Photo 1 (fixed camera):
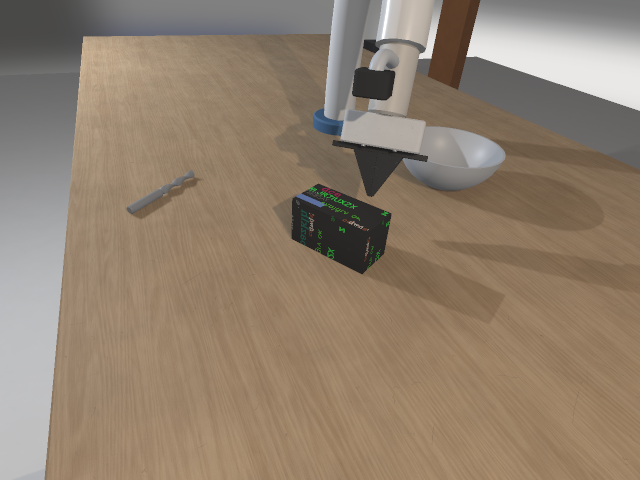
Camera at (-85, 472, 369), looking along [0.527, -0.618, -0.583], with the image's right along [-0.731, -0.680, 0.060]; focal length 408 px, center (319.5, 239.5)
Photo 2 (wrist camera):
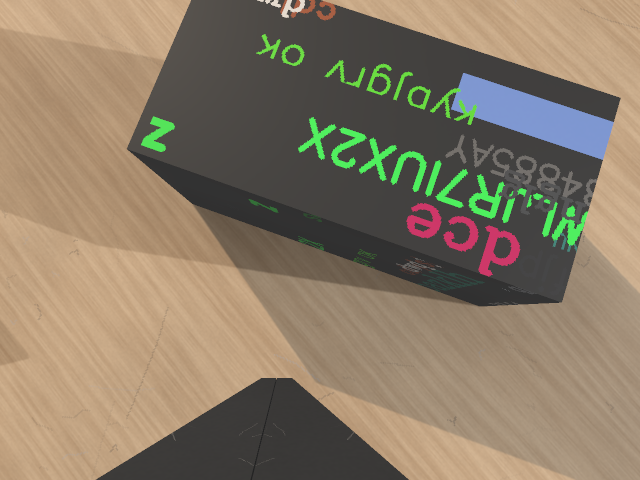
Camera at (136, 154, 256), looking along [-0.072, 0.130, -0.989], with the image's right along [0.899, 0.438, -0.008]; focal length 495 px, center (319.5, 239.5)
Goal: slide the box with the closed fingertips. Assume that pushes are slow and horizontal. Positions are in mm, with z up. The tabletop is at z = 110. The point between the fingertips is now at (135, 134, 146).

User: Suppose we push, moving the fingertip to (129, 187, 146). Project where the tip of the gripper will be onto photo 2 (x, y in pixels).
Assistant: (358, 169)

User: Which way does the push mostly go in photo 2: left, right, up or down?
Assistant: up

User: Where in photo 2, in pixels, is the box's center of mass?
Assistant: (364, 161)

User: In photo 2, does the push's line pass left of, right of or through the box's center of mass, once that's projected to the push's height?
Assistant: Through it

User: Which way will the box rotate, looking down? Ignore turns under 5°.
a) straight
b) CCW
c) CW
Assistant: a

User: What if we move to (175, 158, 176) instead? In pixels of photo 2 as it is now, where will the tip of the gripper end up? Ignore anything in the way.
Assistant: (561, 399)
